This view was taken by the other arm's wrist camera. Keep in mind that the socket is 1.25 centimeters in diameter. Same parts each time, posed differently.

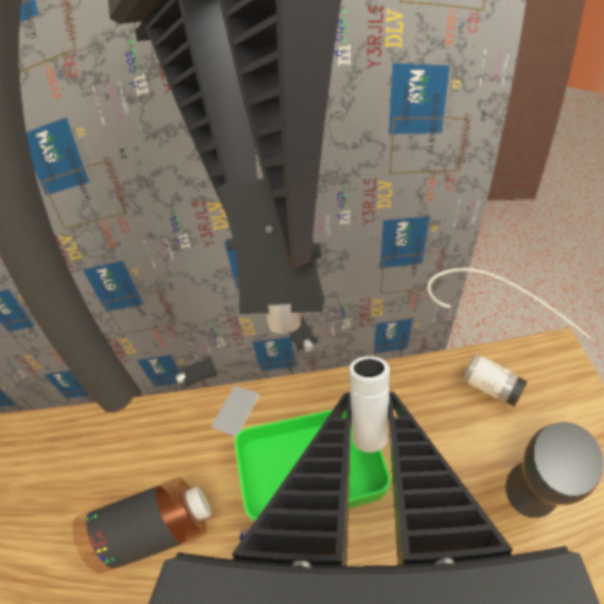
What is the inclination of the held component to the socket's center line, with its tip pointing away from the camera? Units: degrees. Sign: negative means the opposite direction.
0
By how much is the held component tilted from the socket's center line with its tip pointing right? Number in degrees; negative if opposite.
0
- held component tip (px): (284, 325)

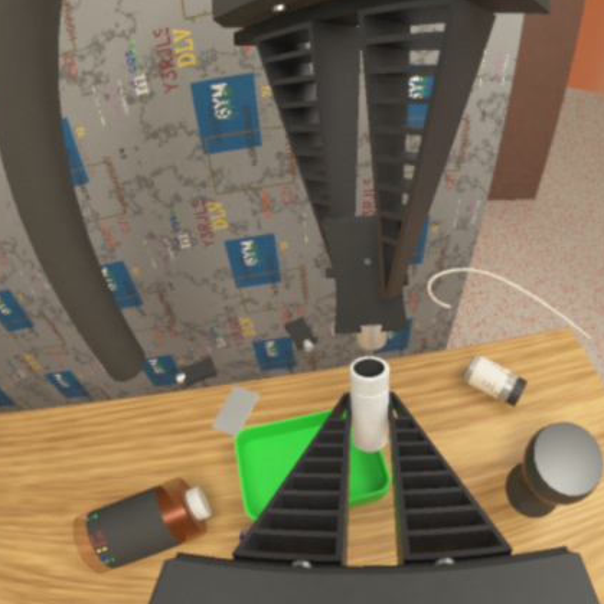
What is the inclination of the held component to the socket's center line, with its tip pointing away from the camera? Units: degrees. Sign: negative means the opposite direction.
0
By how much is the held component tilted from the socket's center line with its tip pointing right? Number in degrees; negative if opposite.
2
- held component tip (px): (372, 342)
